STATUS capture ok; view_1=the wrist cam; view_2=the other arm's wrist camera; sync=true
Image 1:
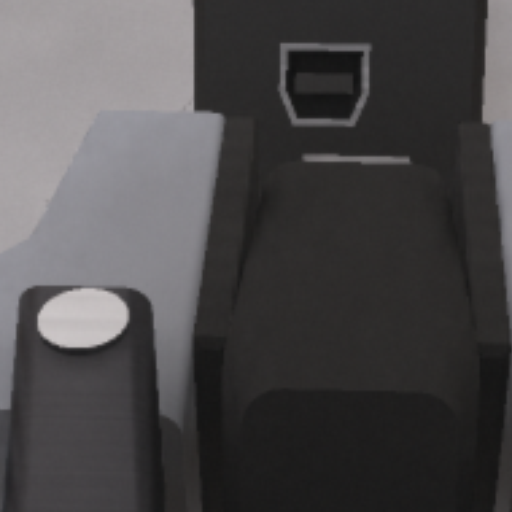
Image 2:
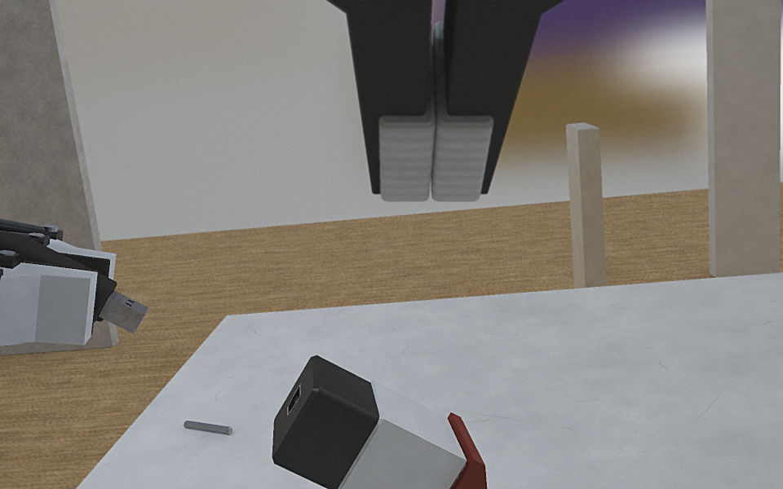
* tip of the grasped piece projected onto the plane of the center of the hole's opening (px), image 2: (297, 398)
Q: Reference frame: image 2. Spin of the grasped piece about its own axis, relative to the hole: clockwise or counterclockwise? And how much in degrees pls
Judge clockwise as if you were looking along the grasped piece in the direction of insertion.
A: 0°
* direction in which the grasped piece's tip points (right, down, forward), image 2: [0.85, 0.48, 0.21]
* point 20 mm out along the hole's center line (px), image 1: (318, 126)
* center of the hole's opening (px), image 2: (294, 400)
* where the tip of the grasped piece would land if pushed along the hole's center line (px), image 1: (359, 63)
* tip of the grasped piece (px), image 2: (141, 321)
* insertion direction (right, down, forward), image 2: [0.85, 0.48, 0.21]
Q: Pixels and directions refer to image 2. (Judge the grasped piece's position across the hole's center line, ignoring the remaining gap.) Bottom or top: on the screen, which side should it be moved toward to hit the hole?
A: bottom
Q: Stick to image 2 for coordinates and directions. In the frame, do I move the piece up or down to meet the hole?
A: down
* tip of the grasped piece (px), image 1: (355, 201)
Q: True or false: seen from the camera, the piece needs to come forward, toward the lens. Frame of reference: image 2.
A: False
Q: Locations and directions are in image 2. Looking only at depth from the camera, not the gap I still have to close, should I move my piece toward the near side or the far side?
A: Toward the far side.
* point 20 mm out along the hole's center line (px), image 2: (239, 373)
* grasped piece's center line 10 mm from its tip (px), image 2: (111, 306)
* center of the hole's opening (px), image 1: (324, 84)
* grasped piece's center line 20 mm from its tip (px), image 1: (353, 288)
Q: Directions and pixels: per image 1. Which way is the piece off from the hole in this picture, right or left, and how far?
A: Right, 3.8 mm
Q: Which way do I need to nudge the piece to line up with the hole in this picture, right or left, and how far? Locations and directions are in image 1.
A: Left, 3.8 mm
